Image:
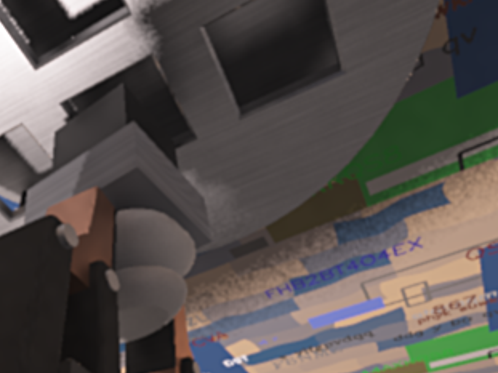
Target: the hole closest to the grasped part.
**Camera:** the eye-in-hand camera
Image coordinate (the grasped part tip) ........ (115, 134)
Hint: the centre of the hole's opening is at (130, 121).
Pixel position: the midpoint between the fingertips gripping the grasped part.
(122, 256)

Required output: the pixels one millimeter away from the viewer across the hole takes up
2.5

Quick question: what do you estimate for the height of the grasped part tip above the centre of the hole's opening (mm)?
4

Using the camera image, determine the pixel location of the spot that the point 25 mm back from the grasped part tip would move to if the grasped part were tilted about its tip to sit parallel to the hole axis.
(113, 180)

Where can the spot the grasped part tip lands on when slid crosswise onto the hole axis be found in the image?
(130, 127)

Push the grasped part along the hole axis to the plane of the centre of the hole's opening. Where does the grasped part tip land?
(115, 128)

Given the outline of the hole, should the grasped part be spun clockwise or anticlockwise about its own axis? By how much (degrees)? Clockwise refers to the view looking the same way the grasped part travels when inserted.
8 degrees clockwise

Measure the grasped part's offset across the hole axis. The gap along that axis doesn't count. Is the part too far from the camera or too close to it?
Too far from the camera, by 3 mm.

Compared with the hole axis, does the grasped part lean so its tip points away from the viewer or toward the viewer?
toward

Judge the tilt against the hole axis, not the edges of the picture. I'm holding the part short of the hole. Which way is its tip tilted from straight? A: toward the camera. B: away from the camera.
A

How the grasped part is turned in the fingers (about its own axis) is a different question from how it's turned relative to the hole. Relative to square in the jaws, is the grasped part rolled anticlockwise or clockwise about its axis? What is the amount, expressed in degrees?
8 degrees anticlockwise

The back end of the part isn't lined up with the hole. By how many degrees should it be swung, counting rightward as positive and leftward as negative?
-3°
